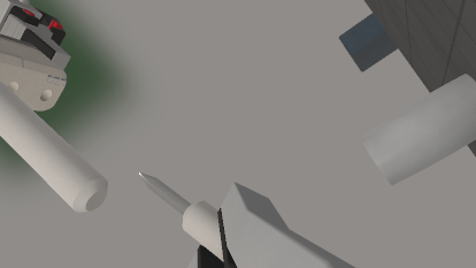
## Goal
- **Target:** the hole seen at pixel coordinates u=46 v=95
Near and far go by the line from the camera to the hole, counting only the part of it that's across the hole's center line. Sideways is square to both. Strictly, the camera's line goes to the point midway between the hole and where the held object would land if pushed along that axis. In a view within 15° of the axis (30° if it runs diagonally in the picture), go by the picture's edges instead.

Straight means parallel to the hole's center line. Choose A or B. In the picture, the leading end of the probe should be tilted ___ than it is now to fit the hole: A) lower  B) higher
B
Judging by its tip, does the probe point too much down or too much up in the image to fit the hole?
down
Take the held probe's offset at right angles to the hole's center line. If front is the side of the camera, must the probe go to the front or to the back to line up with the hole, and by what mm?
To the front, 9.1 mm.
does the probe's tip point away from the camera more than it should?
yes
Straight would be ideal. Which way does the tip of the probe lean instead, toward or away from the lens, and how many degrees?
Away from the lens, 7°
